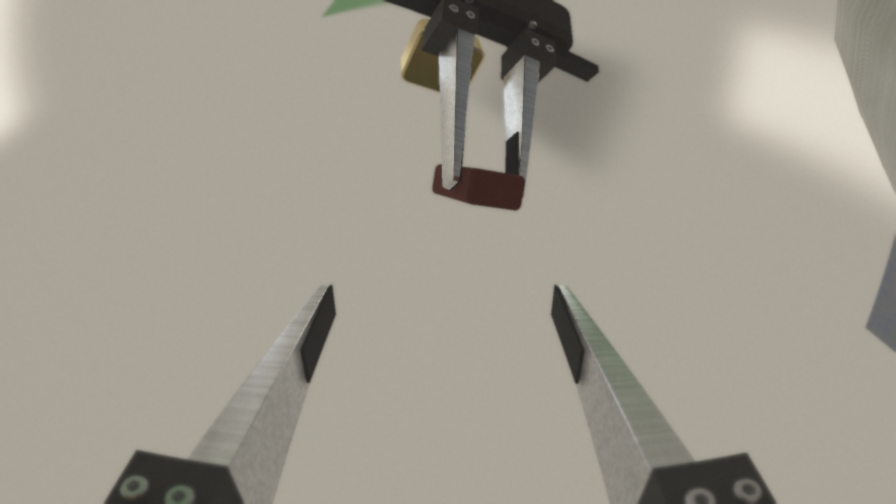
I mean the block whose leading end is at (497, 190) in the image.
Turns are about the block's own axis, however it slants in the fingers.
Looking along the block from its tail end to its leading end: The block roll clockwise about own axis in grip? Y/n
Yes
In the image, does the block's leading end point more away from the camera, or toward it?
Toward
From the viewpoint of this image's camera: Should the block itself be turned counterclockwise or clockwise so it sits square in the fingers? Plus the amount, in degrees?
Clockwise, 7 degrees
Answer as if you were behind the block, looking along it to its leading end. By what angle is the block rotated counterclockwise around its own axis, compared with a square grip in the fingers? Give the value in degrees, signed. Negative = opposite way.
-7
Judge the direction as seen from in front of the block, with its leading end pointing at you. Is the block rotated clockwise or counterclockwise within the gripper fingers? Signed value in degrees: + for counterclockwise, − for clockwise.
7
